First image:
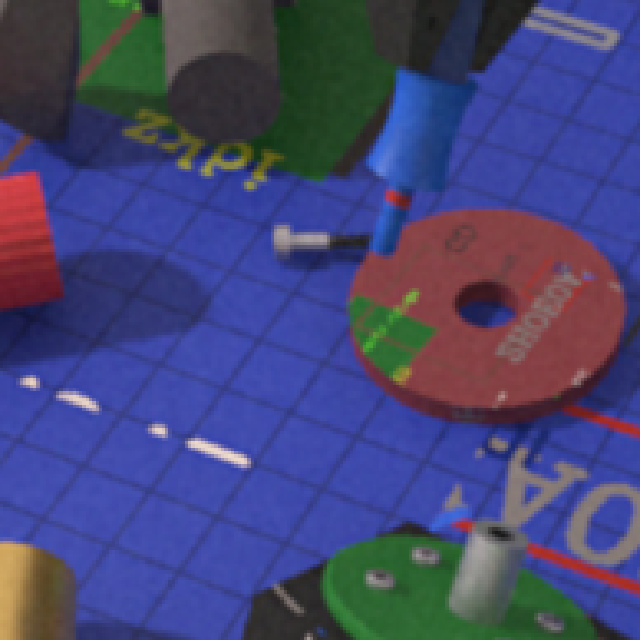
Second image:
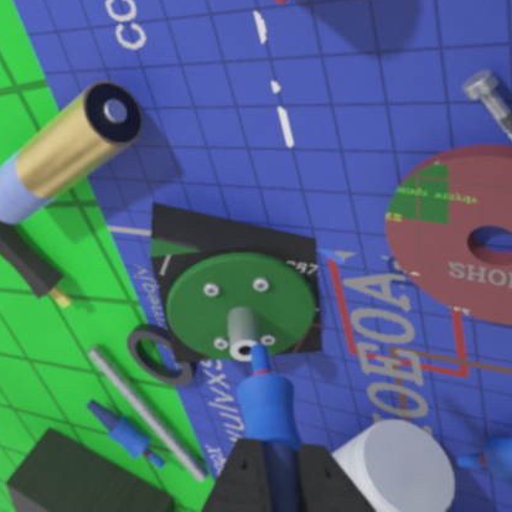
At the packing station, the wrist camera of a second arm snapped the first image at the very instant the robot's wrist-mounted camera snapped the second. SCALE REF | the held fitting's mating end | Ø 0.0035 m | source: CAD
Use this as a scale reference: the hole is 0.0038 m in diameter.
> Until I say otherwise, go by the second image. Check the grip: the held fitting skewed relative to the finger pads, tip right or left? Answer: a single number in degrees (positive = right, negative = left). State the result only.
-3

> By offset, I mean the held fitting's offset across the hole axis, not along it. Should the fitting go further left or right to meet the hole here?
left

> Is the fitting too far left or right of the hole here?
right

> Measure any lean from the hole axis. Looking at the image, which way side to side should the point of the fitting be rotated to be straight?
Right

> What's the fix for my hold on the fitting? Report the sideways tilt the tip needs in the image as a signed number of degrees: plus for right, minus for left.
2°

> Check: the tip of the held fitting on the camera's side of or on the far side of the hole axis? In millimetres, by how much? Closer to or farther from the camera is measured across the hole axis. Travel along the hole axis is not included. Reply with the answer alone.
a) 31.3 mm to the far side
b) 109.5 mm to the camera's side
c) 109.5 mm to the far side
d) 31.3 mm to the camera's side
d

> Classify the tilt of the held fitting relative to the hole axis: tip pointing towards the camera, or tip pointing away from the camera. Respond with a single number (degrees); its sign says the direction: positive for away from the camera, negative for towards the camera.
-1
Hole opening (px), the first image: [501, 533]
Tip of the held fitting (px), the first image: [381, 252]
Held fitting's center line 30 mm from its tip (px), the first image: [451, 37]
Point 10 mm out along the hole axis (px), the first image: [523, 468]
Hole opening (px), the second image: [245, 350]
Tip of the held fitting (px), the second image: [258, 347]
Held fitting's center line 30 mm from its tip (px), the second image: [279, 479]
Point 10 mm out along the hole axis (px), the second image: [248, 380]
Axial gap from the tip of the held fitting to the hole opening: 27.2 mm
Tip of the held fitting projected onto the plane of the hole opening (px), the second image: [248, 260]
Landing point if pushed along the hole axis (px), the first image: [330, 431]
